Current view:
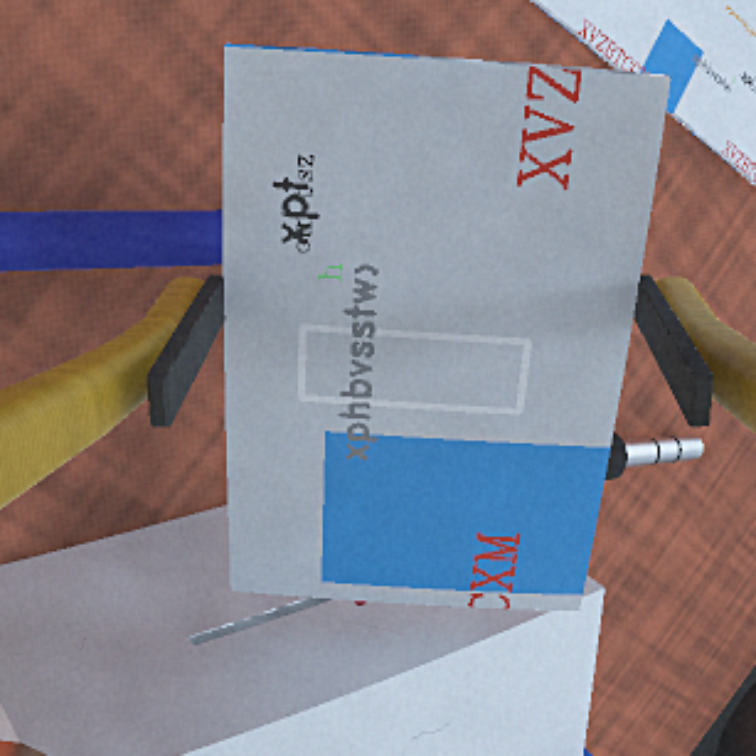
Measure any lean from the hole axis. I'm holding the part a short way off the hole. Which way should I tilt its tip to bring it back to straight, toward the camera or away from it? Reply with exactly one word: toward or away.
toward

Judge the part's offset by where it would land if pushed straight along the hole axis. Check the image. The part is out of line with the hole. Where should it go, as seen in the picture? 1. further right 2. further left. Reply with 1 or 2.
2

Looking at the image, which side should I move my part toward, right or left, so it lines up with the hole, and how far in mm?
Left, 9.2 mm

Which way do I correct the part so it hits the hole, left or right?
left

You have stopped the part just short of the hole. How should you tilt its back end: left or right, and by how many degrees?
Left, 2°

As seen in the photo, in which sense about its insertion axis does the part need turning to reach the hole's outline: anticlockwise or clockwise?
anticlockwise

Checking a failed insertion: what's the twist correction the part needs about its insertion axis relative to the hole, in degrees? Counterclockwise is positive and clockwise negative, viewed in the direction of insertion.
34°

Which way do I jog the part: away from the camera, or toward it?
away

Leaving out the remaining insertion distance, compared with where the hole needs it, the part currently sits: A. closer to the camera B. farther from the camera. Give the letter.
A

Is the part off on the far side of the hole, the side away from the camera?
No
